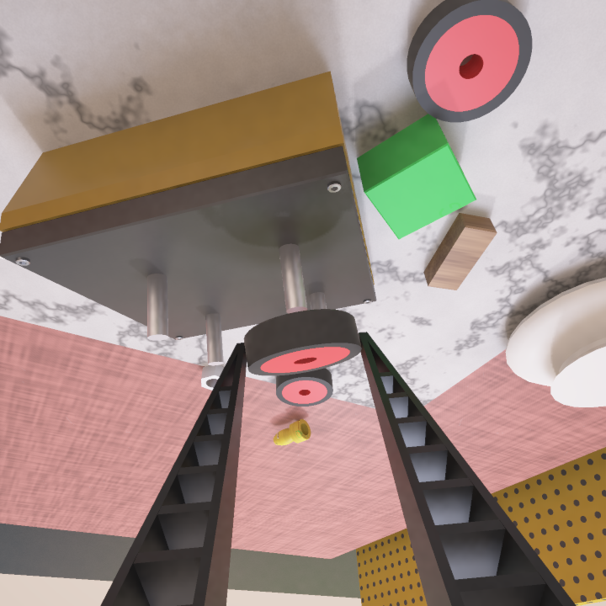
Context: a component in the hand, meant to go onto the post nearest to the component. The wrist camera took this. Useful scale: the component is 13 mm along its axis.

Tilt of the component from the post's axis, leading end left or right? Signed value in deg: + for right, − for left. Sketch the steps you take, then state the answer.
Leading end at [299, 329]
10 mm back along its center line: [304, 353]
If it were straight, that would be at [302, 354]
The difference has a component of 1.4 px right
At about 2.62 px/mm, that's 1.4 / 2.62 = 0.5 mm
Its tail end leans asin(0.5 / 10) = 3° that way, so its leading end points left
So: -3

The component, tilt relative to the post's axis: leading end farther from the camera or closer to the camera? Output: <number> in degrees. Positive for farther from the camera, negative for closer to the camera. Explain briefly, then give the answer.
If it were straight, the component would be seen about 73° from end-on
It's seen about 73° from end-on
Its tail end leans 73 - 73 = 0°
So: 0

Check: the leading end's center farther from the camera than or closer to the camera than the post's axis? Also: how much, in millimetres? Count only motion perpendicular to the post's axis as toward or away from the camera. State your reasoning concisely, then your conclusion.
Leading end at [299, 329], post at [296, 310]
Gap along the axis ≈ 8.7 mm
Pushed straight on, it lands at [296, 308]
Its miss has a component of 2.3 px closer to the camera
Scale that way ≈ 0.82 px/mm
Offset = 2.3 / 0.82 = 2.8 mm
So: Closer, 2.8 mm

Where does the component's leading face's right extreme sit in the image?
[354, 319]

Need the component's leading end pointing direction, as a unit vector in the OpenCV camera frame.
[-0.18, -0.92, 0.35]

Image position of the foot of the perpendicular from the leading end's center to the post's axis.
[299, 331]
